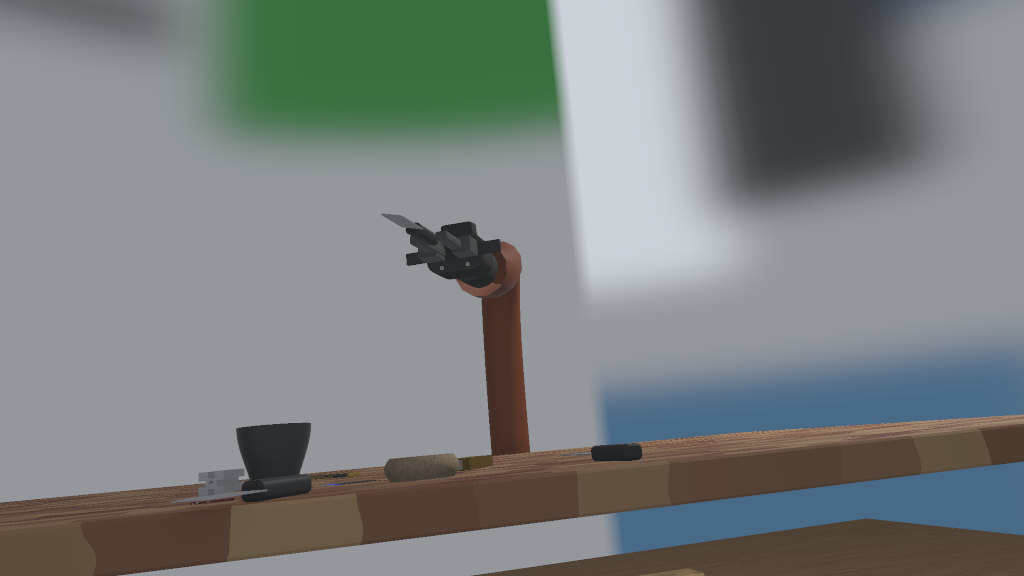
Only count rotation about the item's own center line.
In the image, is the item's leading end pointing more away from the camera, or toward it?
Toward

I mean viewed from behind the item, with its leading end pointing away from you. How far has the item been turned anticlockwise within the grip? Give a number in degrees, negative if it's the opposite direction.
15

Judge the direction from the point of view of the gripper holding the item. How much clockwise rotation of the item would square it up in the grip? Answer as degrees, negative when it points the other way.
15

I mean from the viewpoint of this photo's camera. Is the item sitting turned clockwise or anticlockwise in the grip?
Clockwise
